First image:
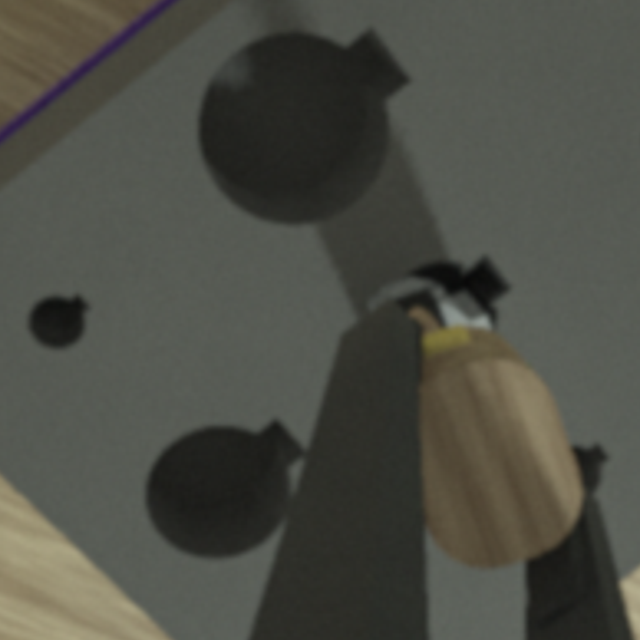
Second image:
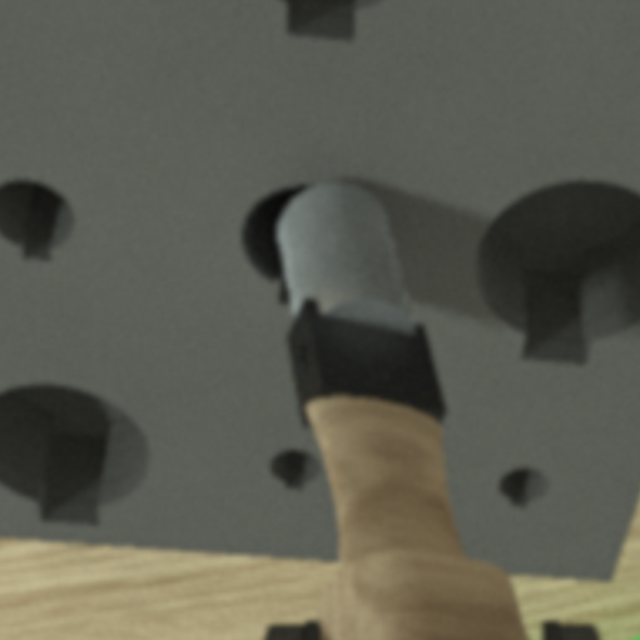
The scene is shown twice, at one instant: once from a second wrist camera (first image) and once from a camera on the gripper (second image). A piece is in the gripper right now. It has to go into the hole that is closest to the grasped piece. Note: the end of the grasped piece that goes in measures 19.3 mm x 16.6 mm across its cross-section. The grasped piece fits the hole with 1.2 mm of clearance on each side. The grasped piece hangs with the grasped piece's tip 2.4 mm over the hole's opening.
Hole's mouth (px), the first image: (442, 316)
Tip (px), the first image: (410, 323)
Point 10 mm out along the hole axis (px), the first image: (455, 333)
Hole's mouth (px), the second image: (308, 241)
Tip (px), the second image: (333, 226)
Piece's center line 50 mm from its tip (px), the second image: (385, 467)
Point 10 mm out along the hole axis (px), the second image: (305, 284)
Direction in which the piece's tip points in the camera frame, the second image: [-0.18, -0.81, 0.56]
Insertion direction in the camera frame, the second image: [0.00, -0.82, 0.58]
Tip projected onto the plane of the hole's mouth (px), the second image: (333, 216)
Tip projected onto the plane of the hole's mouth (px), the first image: (407, 319)
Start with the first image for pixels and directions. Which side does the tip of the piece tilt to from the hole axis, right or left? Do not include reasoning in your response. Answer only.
Right
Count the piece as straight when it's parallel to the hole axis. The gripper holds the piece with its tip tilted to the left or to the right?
The tip is tilted to the right.
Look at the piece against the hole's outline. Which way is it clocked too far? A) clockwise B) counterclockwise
A
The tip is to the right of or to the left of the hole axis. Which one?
Left
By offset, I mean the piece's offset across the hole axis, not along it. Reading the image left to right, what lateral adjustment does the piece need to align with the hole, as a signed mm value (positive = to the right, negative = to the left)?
+6.3 mm
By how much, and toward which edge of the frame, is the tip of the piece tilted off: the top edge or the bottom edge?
8.0° toward the bottom edge
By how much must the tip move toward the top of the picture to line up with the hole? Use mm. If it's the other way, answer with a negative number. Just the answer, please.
+0.1
